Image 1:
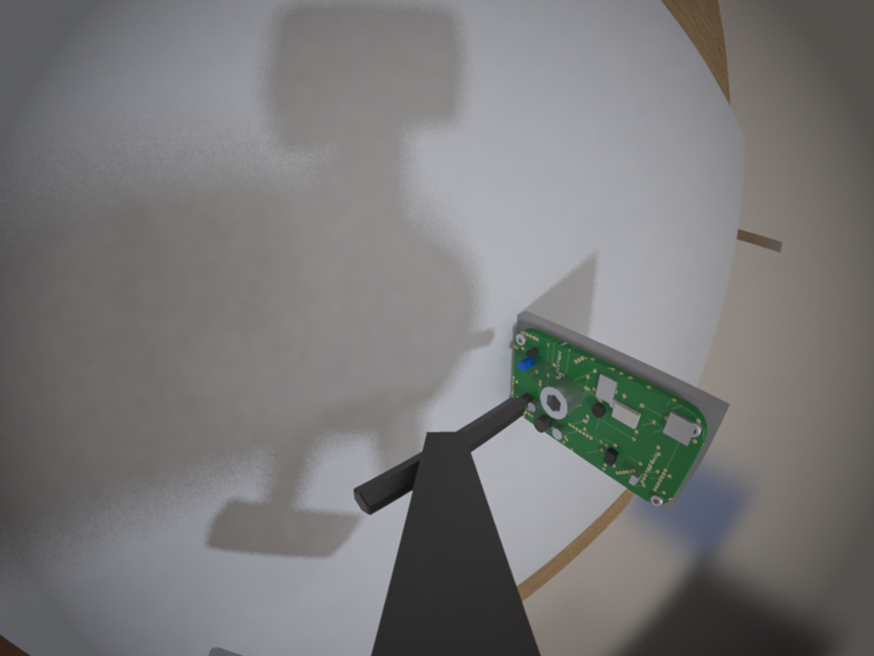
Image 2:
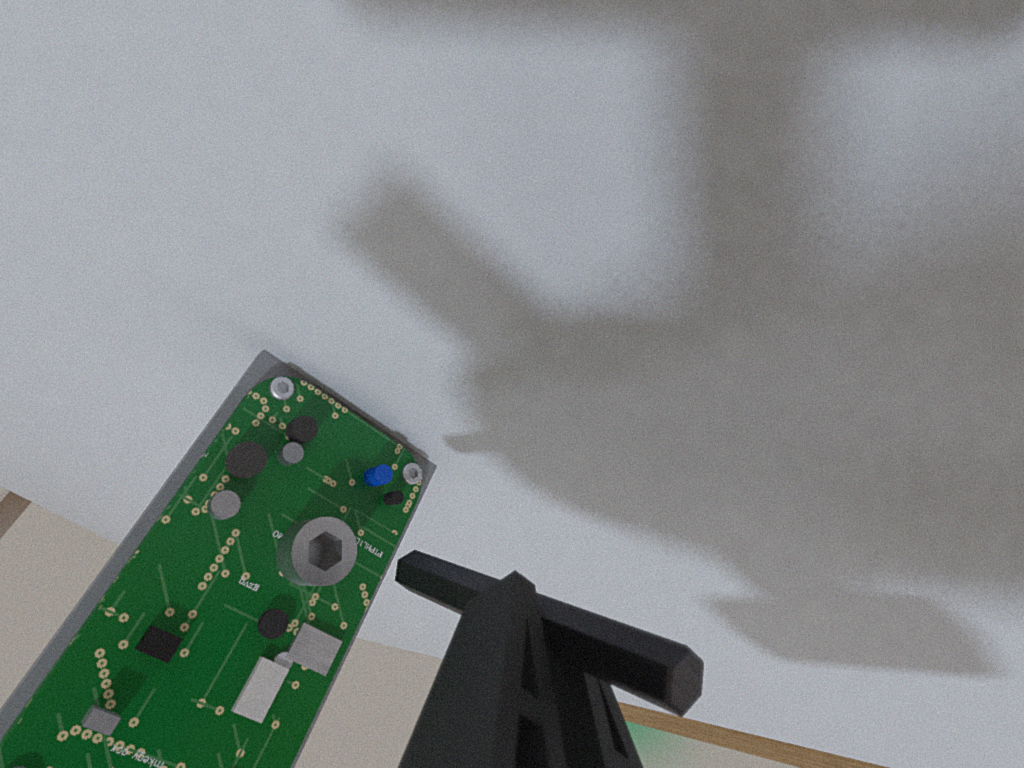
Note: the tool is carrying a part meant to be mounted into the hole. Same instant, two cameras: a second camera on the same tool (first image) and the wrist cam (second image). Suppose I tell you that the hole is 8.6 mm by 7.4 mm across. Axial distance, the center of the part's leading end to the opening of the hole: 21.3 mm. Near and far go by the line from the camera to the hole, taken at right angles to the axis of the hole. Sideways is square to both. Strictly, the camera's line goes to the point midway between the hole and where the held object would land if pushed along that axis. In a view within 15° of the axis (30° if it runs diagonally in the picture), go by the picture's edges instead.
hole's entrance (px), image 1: (553, 403)
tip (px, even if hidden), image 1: (517, 405)
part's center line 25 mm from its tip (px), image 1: (470, 437)
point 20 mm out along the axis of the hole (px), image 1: (519, 425)
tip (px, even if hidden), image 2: (410, 569)
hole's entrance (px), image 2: (325, 550)
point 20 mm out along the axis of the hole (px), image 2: (364, 547)
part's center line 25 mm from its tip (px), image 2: (484, 599)
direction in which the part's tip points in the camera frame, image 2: [-0.62, 0.03, 0.78]
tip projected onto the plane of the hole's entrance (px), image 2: (365, 570)
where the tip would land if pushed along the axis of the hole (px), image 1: (555, 382)
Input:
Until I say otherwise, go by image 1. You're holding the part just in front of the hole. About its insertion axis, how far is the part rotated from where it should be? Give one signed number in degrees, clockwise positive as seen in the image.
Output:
+4°
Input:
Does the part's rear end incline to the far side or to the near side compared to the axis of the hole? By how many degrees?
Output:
near side, 11°
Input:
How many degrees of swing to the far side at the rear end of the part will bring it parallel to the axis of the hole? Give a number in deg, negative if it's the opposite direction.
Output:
11
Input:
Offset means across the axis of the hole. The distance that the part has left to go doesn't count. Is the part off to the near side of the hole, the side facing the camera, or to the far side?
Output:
near
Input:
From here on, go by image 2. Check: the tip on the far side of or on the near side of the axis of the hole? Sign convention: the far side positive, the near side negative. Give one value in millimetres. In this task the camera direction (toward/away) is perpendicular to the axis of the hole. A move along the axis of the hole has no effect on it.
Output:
9.3
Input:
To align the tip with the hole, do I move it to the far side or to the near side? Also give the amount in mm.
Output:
near side, 9.3 mm
